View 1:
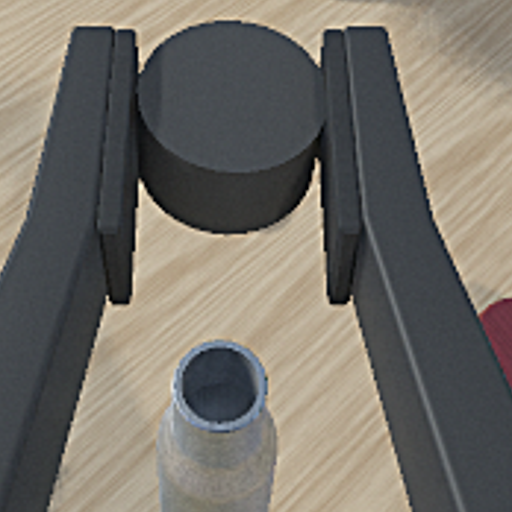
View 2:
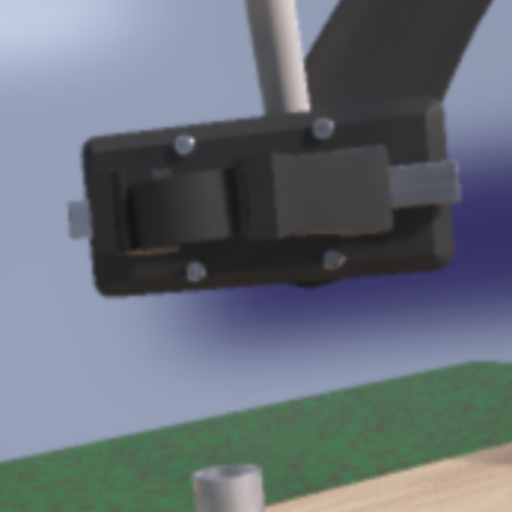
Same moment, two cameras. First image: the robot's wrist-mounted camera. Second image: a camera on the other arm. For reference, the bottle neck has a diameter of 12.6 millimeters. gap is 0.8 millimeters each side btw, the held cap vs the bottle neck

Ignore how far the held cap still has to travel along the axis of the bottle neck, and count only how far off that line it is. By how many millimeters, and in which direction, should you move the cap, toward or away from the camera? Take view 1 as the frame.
7 mm toward the camera
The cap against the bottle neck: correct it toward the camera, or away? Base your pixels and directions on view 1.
toward the camera
